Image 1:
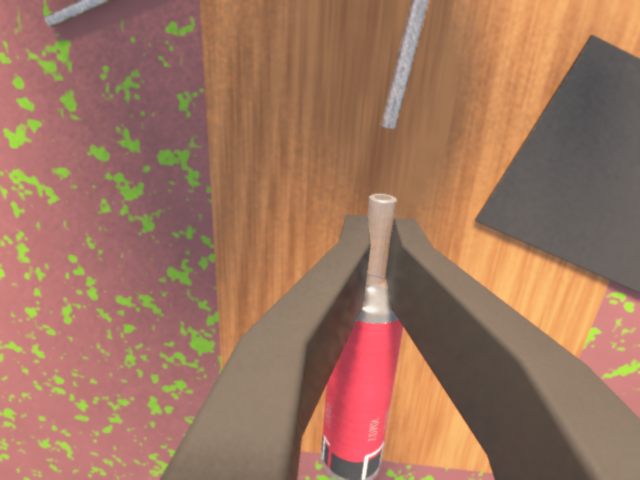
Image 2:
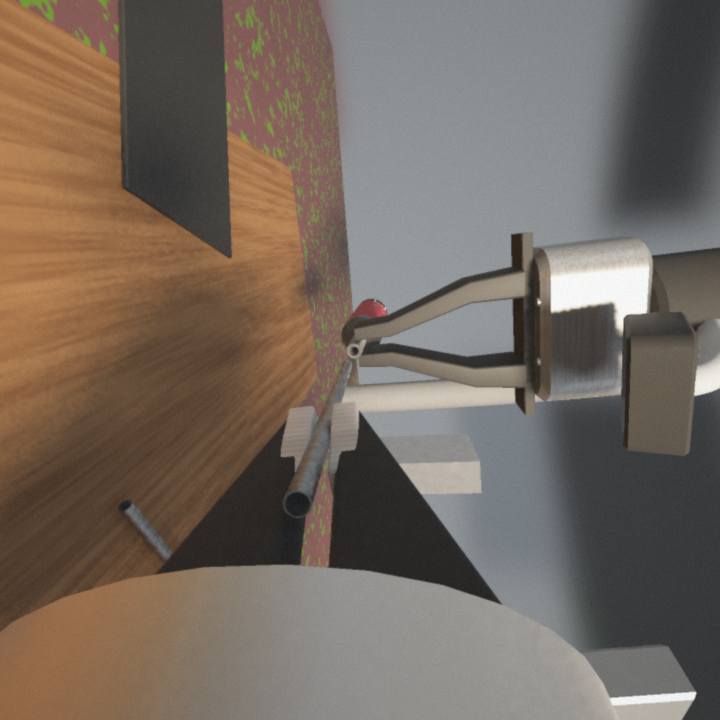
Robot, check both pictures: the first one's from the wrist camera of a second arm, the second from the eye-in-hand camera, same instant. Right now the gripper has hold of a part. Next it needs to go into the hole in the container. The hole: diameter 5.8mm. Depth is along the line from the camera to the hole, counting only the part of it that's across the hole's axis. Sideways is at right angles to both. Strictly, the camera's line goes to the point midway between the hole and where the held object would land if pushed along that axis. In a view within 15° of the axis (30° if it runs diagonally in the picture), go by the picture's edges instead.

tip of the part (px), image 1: [387, 126]
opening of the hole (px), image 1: [383, 197]
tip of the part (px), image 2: [347, 364]
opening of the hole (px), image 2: [353, 351]
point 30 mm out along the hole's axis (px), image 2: [346, 366]
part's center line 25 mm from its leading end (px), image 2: [344, 373]
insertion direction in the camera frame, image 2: [0.11, -0.28, 0.95]
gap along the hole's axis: 23 mm
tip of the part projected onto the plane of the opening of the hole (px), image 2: [353, 353]
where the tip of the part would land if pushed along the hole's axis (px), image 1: [379, 196]
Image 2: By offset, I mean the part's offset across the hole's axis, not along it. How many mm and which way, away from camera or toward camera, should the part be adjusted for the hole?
1 mm toward the camera.
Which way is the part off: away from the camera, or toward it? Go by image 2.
away
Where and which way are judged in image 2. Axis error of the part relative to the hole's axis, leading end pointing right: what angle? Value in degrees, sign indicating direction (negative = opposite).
-1
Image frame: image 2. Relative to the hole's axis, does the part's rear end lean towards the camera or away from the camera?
towards
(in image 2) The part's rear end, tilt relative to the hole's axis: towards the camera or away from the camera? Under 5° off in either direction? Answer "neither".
towards
